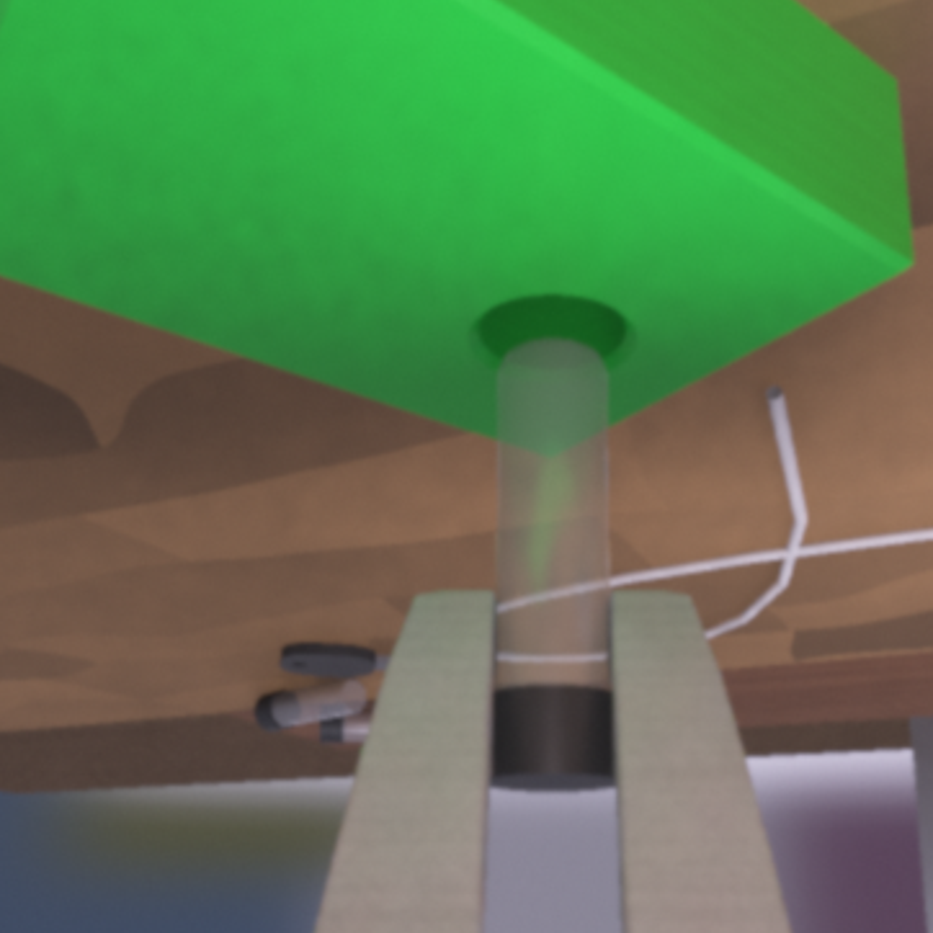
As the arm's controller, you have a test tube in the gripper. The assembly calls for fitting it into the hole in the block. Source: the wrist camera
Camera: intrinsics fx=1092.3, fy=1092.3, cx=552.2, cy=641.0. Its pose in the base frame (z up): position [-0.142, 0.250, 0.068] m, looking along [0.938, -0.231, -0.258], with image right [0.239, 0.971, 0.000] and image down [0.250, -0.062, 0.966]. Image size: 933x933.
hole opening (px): (552, 341)
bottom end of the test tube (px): (552, 364)
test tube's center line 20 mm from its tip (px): (552, 578)
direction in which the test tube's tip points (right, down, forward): [0.00, -0.97, 0.26]
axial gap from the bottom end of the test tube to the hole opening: 1.3 mm
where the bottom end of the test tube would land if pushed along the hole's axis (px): (552, 351)
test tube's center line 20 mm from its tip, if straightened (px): (552, 578)
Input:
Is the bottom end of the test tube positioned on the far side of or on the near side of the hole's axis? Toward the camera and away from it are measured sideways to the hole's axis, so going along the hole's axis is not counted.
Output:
far side
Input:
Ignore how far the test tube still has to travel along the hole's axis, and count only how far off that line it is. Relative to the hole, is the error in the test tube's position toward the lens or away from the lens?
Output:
Away from the lens
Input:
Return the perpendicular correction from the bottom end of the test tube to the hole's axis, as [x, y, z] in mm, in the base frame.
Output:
[-1.6, 0.3, 0.0]
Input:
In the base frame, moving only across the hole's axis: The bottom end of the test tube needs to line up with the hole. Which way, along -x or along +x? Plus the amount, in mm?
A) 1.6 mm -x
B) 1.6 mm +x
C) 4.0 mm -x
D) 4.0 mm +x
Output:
A
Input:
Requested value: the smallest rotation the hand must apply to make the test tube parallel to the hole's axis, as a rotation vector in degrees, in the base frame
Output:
[0, 0, 0]
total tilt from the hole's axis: 0°
